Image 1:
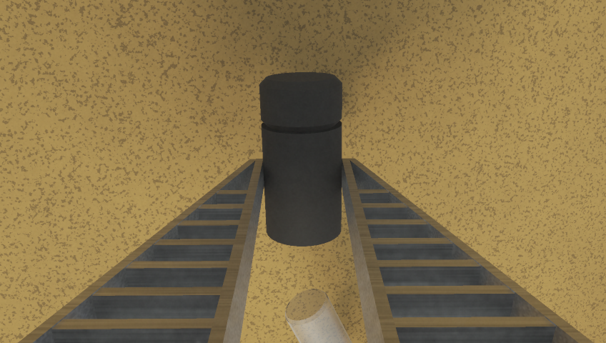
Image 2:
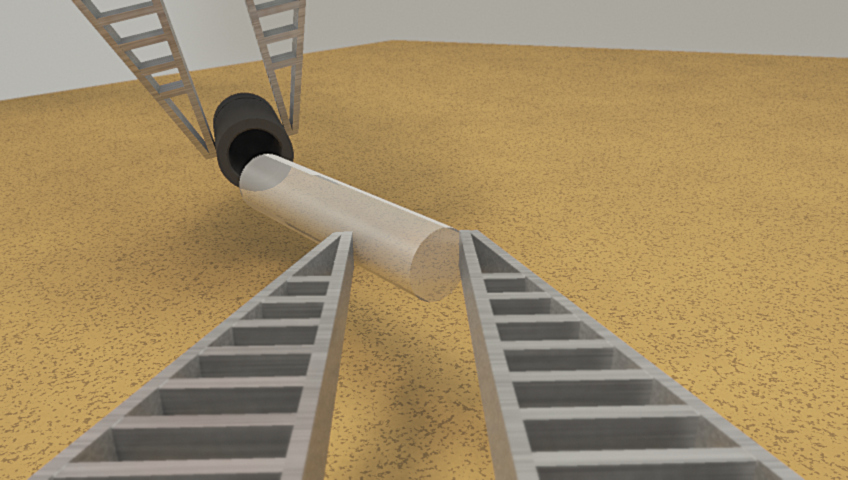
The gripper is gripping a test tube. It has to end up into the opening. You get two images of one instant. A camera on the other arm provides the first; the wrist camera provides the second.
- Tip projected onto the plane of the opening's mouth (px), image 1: (303, 228)
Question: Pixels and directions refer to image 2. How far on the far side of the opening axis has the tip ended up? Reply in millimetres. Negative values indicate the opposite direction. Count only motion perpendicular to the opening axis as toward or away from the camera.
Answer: 0.0
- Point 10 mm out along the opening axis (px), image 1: (304, 261)
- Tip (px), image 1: (305, 304)
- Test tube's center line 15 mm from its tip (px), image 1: (325, 341)
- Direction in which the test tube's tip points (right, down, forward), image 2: [-0.65, -0.29, 0.70]
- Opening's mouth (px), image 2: (255, 155)
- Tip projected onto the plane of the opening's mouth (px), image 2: (255, 155)
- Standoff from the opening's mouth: 23.7 mm
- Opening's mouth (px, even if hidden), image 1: (303, 228)
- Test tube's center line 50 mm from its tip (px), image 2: (396, 244)
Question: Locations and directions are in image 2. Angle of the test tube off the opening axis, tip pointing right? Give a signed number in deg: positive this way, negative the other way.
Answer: -23
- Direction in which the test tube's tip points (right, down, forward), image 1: [-0.40, -0.84, -0.37]
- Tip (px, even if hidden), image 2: (264, 181)
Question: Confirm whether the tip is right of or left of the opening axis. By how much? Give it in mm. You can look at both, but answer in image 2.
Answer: Left, 0.1 mm
